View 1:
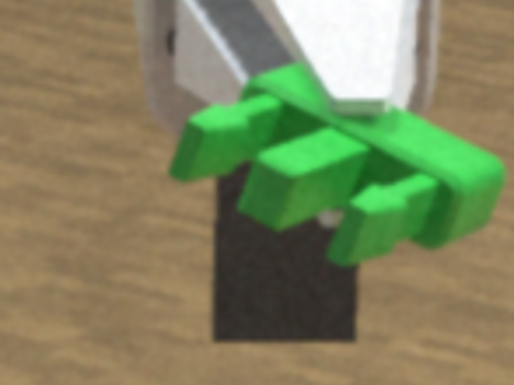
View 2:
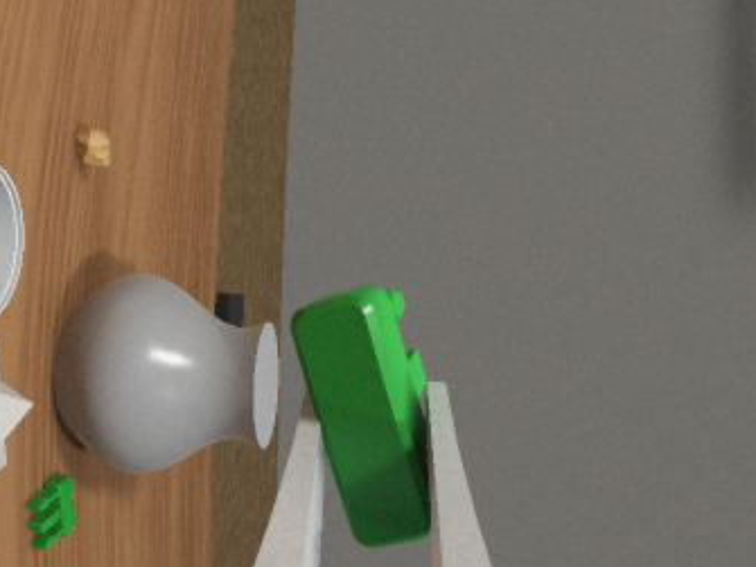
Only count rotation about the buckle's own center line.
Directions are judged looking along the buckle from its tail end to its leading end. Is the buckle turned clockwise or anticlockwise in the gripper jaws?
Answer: Anticlockwise
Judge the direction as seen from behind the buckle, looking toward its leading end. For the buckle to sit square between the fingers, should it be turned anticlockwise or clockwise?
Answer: Clockwise
